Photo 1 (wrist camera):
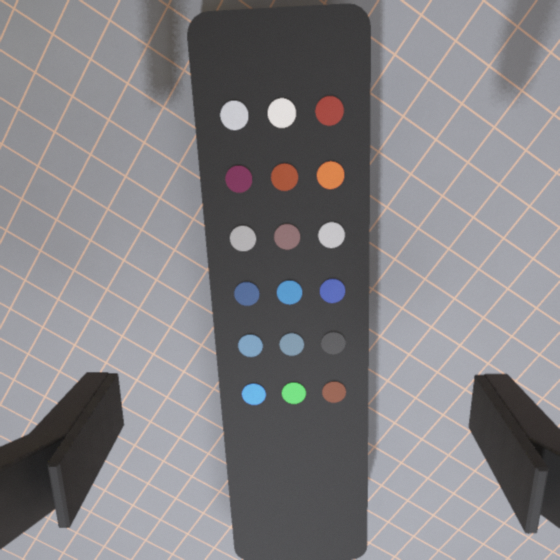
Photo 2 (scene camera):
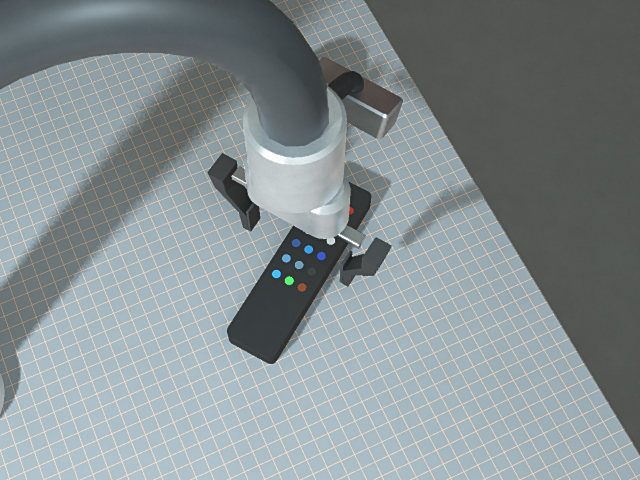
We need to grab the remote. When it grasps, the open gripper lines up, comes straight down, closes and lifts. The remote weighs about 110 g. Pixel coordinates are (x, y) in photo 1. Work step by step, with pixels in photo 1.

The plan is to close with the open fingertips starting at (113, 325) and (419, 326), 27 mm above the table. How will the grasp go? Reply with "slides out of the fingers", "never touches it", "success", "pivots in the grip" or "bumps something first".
Way in: clear.
Between the pads: nothing. They close 9 mm short of it.
Answer: never touches it
